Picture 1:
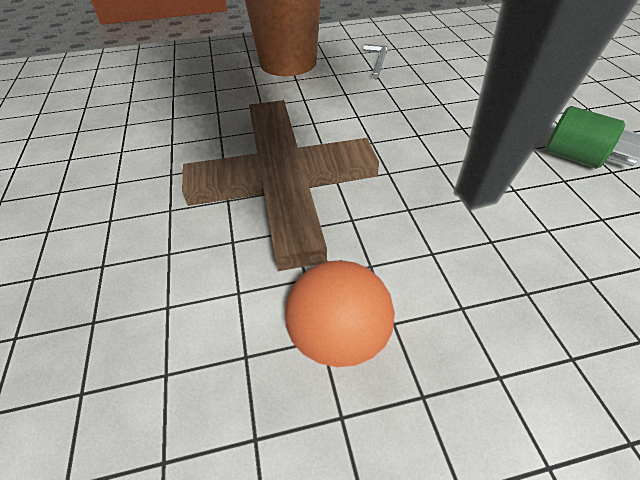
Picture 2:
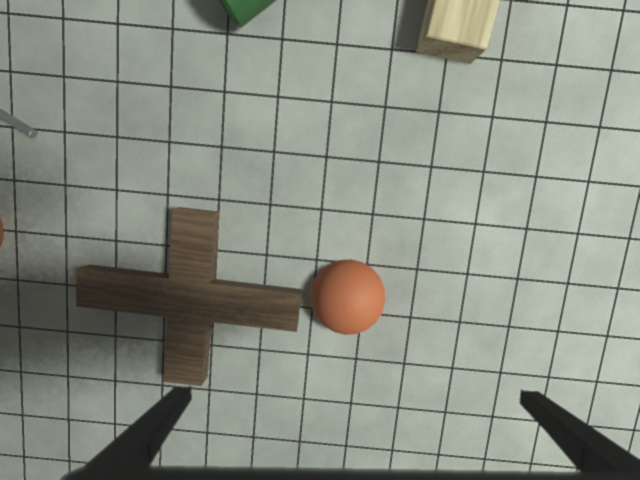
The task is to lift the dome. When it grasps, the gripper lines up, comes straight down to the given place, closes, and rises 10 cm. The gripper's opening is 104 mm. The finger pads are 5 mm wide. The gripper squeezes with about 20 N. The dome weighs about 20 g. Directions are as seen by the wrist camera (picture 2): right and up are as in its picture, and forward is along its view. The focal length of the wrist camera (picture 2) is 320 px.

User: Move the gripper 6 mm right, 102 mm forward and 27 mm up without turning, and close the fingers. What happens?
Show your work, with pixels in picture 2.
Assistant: Open fingertips: [265, 273] and [429, 274]
Their height above the table: 10 mm
Way in: clear.
The fingers overlap it by 10 mm from their tips.
They meet a corner or a slope.
That's too steep for friction to hold.
Answer: It slips out as the fingers close.

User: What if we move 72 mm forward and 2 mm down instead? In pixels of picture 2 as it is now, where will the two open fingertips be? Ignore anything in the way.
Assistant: [244, 333] and [436, 335]

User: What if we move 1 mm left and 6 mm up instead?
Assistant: [189, 372] and [517, 376]

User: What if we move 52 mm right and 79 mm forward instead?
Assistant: [339, 326] and [524, 327]
